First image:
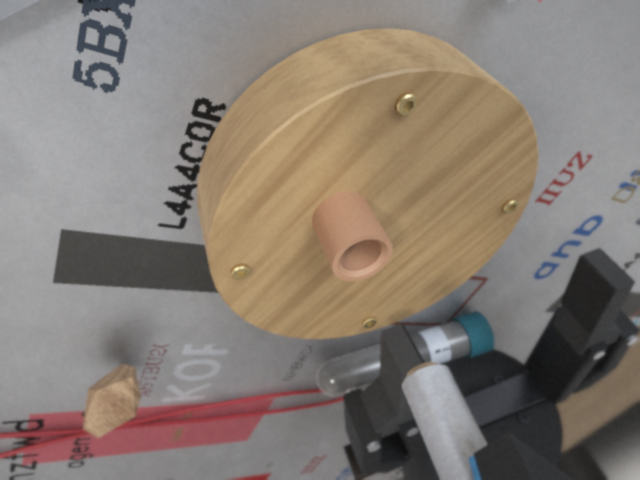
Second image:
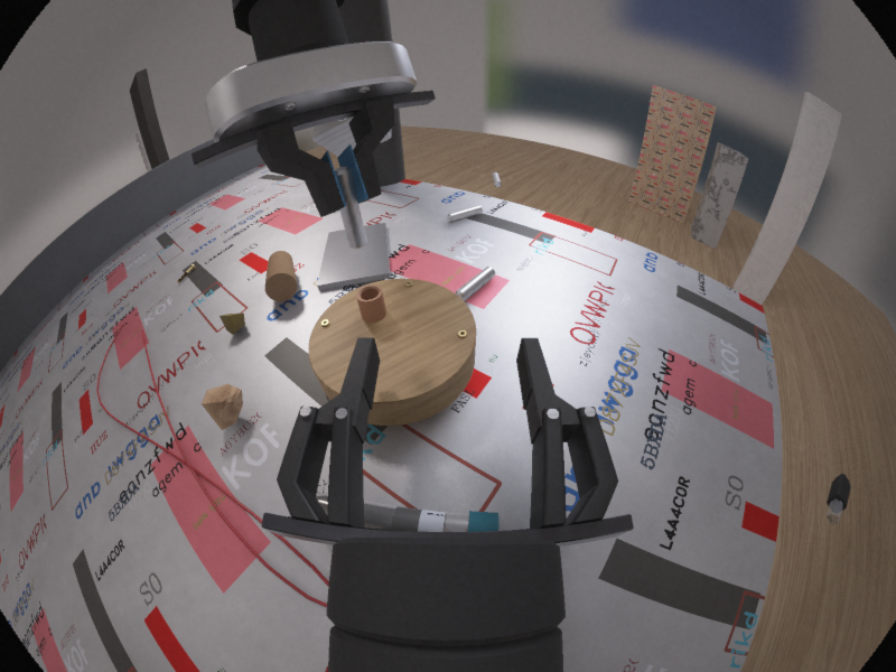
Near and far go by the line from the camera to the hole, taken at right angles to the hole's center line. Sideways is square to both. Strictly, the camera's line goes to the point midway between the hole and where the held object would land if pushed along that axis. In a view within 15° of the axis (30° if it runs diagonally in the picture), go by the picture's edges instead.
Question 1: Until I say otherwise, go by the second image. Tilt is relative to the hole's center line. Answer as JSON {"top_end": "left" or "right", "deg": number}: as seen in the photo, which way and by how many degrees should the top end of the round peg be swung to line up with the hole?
{"top_end": "right", "deg": 3}
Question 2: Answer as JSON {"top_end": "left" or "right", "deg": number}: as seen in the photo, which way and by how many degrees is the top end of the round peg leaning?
{"top_end": "left", "deg": 3}
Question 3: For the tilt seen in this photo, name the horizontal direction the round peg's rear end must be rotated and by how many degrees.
Right, 3°
